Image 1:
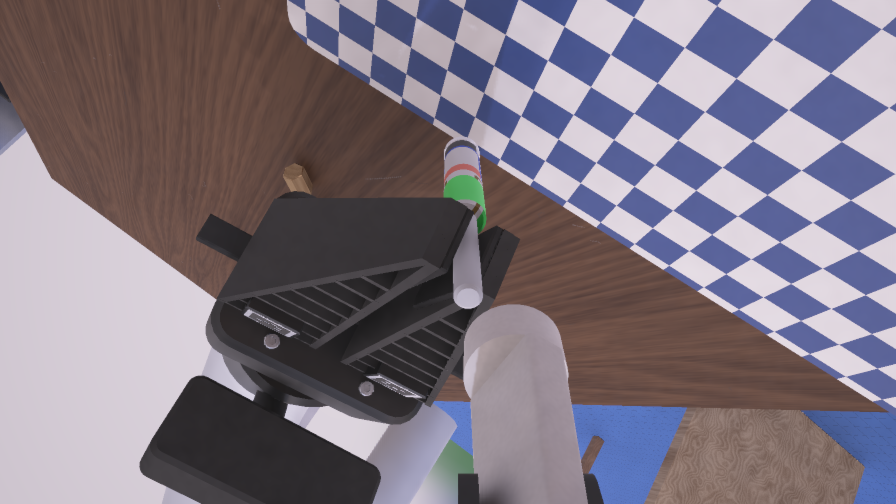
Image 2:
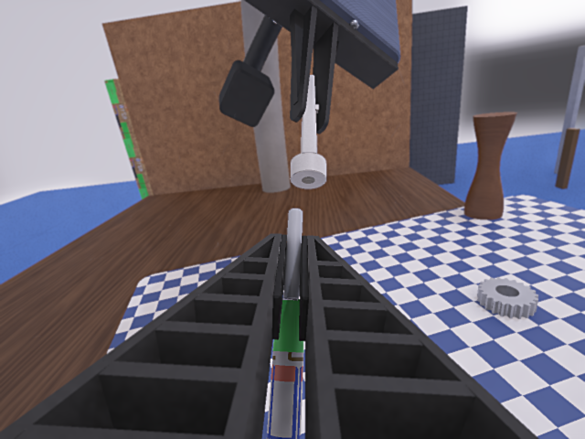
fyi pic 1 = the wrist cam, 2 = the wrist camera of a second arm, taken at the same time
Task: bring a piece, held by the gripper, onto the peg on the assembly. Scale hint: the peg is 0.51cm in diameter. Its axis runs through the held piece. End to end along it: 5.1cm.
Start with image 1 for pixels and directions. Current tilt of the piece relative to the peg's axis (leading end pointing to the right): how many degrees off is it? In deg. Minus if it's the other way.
1

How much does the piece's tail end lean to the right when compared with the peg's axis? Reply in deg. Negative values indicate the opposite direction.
-1
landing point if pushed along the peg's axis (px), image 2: [307, 216]

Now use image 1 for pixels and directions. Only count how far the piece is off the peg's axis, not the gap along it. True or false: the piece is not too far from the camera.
True

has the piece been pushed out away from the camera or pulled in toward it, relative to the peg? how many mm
pulled in toward the camera, 0.8 mm
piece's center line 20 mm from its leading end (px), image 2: [308, 139]
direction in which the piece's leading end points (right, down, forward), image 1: [0.04, -0.44, 0.89]
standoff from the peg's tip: 15.8 mm
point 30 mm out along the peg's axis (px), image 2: [299, 143]
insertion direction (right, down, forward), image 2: [-0.05, 0.92, -0.40]
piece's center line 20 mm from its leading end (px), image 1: [521, 437]

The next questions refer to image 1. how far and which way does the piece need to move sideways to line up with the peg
6.3 mm left

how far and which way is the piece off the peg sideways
6.3 mm right
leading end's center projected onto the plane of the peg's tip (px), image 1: [504, 290]
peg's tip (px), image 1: [468, 298]
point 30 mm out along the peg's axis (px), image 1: [473, 416]
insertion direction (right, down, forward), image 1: [0.02, -0.46, 0.89]

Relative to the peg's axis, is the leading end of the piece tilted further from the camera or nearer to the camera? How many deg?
1° further
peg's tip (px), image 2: [295, 210]
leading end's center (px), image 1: [512, 344]
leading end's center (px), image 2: [308, 180]

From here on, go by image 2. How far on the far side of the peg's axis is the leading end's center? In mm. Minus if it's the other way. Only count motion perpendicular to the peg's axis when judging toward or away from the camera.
4.6

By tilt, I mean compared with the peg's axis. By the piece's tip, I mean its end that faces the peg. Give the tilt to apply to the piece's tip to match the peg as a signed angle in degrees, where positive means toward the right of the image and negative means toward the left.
-2°
